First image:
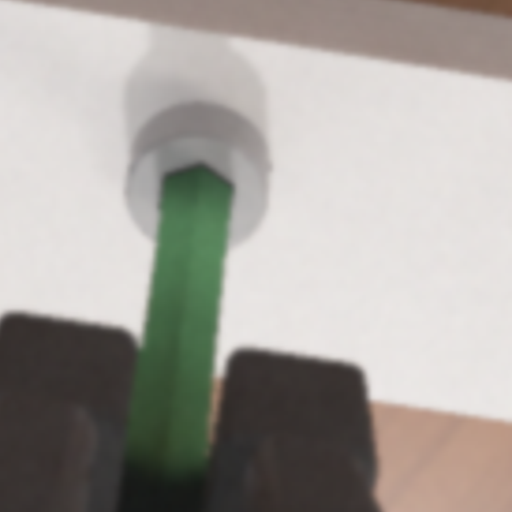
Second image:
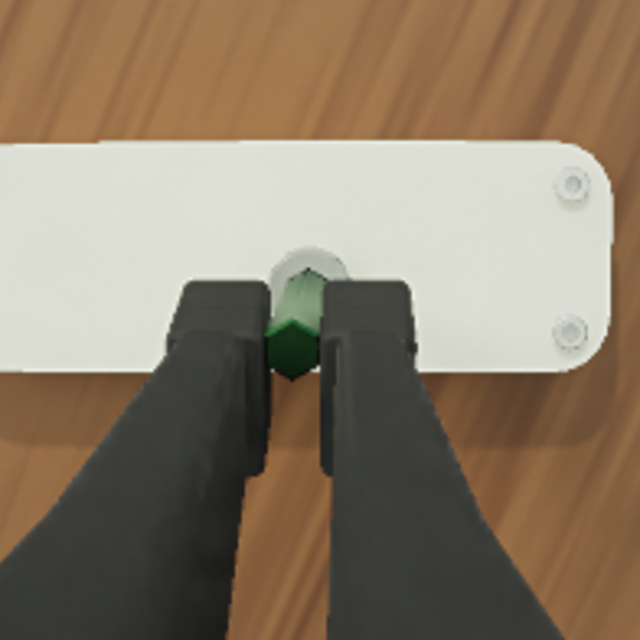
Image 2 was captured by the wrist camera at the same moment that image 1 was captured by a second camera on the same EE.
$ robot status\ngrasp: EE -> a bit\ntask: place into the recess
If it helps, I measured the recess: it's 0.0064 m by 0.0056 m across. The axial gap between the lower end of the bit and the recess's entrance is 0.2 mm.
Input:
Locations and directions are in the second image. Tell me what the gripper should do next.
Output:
It's lined up and straight, so guide it straight in.
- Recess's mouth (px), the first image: (196, 197)
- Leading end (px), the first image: (196, 198)
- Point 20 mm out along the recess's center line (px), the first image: (177, 349)
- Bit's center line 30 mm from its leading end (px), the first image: (166, 440)
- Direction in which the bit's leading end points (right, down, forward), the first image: [0.04, -0.58, 0.82]
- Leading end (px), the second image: (308, 293)
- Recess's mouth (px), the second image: (308, 292)
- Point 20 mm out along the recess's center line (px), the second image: (302, 313)
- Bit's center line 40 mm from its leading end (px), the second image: (294, 341)
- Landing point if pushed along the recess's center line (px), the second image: (308, 293)
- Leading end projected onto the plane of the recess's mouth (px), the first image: (196, 197)
